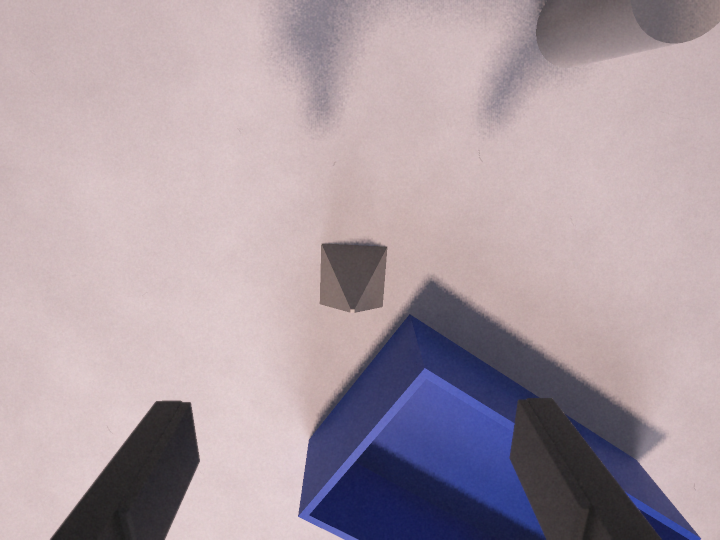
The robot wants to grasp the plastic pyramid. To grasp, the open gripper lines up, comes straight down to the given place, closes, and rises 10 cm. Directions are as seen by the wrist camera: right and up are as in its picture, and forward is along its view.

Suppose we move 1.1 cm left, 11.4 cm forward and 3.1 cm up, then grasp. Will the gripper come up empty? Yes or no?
No

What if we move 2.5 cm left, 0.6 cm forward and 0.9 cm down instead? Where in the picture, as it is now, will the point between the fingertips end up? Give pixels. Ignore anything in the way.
(247, 459)

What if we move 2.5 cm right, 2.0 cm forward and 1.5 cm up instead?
(451, 342)

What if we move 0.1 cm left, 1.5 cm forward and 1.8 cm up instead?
(351, 335)

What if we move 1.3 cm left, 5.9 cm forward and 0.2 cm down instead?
(321, 373)

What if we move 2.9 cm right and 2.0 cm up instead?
(492, 339)

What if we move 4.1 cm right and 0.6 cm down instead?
(545, 455)

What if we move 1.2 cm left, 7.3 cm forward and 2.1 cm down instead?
(326, 414)

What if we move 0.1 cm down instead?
(355, 434)
